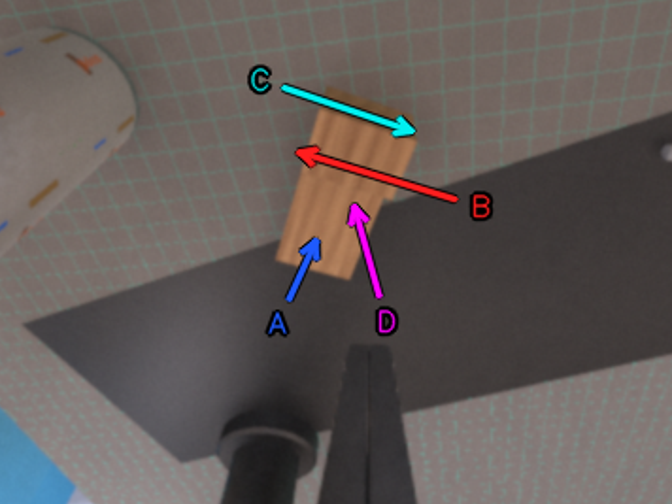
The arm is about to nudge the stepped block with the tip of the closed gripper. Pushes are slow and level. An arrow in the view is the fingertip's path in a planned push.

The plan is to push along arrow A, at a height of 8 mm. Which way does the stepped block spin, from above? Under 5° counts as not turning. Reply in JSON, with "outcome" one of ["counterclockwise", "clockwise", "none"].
{"outcome": "none"}
